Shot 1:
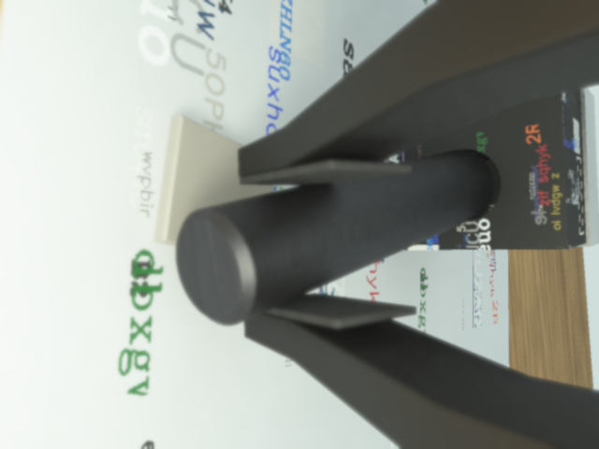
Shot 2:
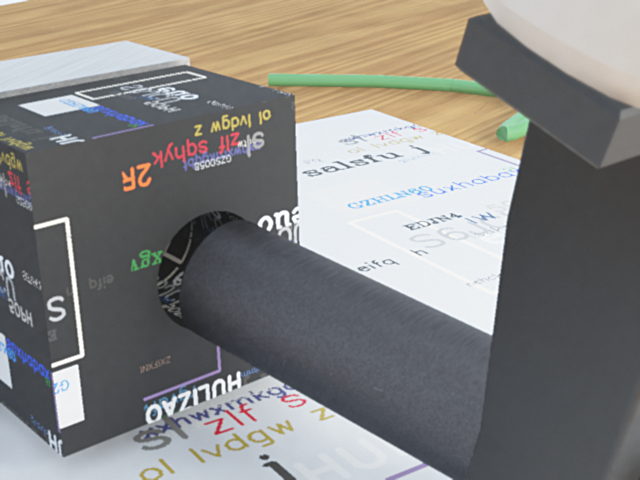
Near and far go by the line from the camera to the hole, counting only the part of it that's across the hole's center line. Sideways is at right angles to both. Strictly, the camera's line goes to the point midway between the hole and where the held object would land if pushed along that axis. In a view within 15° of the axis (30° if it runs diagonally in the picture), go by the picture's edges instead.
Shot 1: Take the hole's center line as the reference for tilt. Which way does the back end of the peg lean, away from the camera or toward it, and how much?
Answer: Away from the camera, 6 degrees.
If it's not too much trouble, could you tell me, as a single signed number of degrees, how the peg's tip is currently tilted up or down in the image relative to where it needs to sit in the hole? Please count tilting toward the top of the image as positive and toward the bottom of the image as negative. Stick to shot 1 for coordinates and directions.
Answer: +12°
